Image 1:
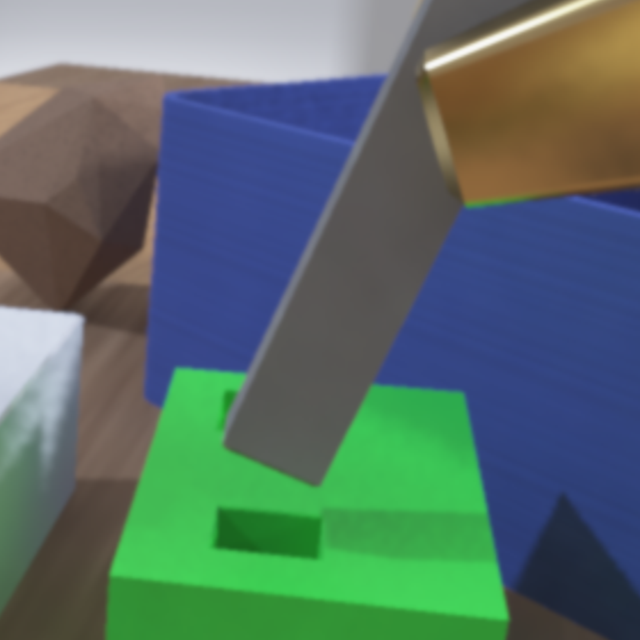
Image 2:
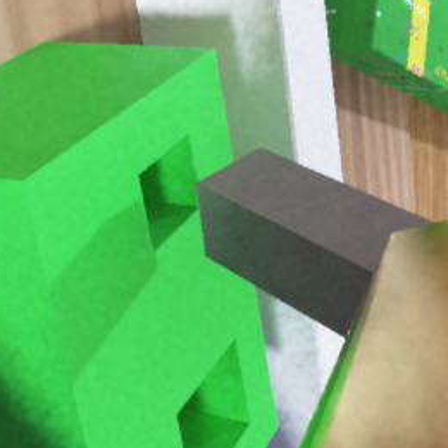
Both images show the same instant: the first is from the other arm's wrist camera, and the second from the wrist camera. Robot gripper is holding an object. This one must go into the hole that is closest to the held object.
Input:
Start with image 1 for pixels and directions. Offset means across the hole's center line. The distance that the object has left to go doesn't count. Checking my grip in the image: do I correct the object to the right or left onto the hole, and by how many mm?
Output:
Right, 0.7 mm
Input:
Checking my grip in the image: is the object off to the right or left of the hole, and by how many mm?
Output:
Left, 0.7 mm
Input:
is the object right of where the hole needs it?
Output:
no
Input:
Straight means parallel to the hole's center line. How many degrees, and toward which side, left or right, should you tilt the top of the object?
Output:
19 degrees, left
